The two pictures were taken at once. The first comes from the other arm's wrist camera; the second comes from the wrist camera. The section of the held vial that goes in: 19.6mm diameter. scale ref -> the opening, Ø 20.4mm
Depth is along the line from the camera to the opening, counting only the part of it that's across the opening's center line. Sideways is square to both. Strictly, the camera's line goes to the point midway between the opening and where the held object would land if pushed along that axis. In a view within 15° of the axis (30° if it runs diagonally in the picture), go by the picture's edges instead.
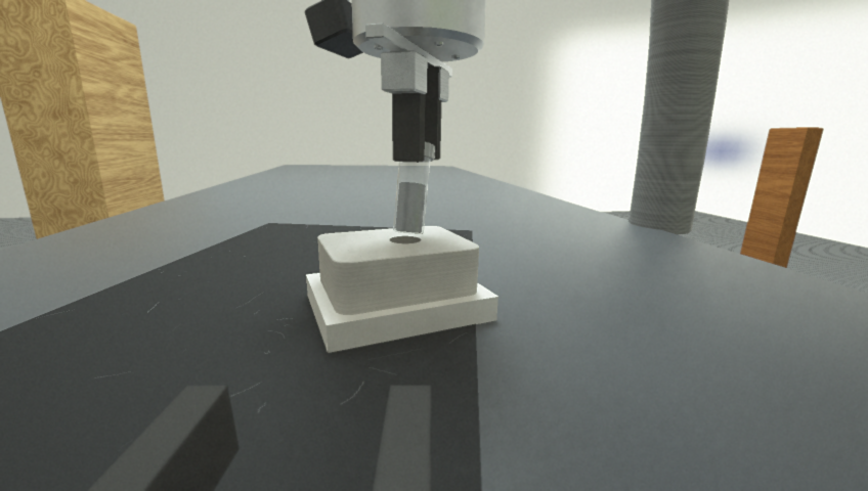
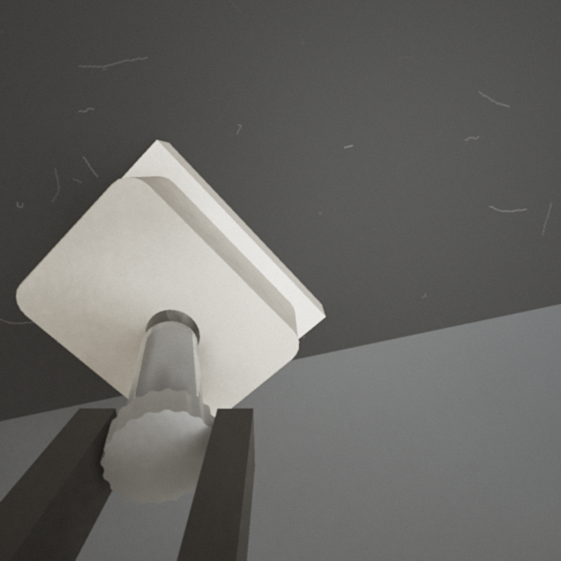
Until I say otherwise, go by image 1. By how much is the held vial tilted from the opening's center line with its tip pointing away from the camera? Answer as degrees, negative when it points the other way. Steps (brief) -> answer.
If it were straight, the held vial would be seen about 77° from end-on
It's seen about 91° from end-on
Its tail end leans 91 - 77 = 14° farther from the camera, so its tip points closer to the camera
Answer: -14

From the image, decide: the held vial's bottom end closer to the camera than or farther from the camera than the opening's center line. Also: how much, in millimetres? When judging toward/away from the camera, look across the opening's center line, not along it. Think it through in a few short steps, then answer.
Image 1: tip at (408, 233), opening at (405, 239)
Image 2: tip at (169, 345), opening at (172, 334)
Let g be the gap along the axis, d the offset away from image 1's camera, and s the offset to the right in image 1
s ≈ 1.9 mm
In image 1 it looks 4.1 mm out along the axis: 0.97 g + 0.25 d = 4.1
In image 2 it looks 3.7 mm out along the axis: 0.51 g - 0.72 d + 0.47 s = 3.7
Solving: g = 4.4 mm, d = -0.8 mm
Answer: closer, 0.8 mm

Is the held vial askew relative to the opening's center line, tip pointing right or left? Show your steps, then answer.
Tip at (408, 233)
30 mm back along its center line: (412, 185)
If it were straight, that would be at (408, 185)
The difference has a component of 4.2 px right
At about 1.61 px/mm, that's 4.2 / 1.61 = 2.6 mm
Its tail end leans asin(2.6 / 30) = 5° that way, so its tip points left
Answer: left
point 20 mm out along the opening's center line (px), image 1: (405, 208)
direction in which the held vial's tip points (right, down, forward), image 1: [-0.09, 1.00, 0.01]
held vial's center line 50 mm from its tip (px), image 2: (163, 440)
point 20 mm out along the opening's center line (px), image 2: (154, 362)
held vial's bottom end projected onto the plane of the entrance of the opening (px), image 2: (173, 339)
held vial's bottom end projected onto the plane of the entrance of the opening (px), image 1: (408, 240)
